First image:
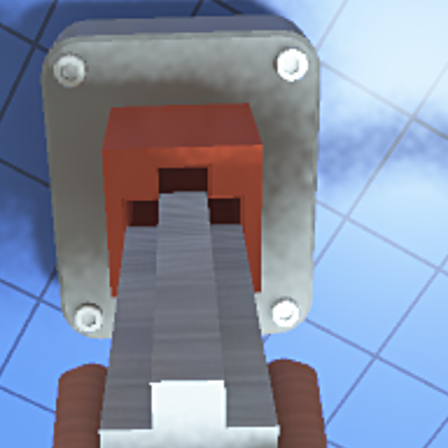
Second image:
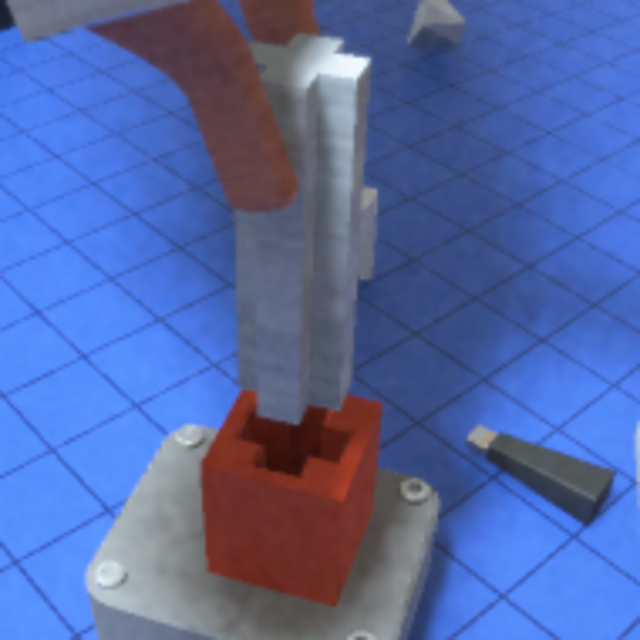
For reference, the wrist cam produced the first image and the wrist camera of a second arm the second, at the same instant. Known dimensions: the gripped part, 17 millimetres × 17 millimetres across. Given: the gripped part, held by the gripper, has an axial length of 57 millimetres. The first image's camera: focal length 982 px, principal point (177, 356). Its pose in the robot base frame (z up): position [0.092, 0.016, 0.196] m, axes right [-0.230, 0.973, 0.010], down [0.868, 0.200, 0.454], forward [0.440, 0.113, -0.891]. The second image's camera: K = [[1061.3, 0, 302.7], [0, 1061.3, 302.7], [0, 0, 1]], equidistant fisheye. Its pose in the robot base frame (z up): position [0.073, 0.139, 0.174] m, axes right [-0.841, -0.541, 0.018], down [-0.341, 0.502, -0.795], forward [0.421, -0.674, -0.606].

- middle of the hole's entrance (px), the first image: (184, 224)
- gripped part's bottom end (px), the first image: (184, 248)
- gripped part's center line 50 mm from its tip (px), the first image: (188, 421)
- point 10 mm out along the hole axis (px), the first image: (185, 246)
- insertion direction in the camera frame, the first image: [-0.01, -0.45, 0.89]
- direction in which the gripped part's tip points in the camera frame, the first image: [0.00, -0.45, 0.89]
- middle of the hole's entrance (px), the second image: (294, 433)
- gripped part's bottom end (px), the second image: (294, 386)
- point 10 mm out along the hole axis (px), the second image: (294, 388)
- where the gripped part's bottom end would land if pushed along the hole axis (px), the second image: (293, 432)
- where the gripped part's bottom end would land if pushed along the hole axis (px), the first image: (183, 224)
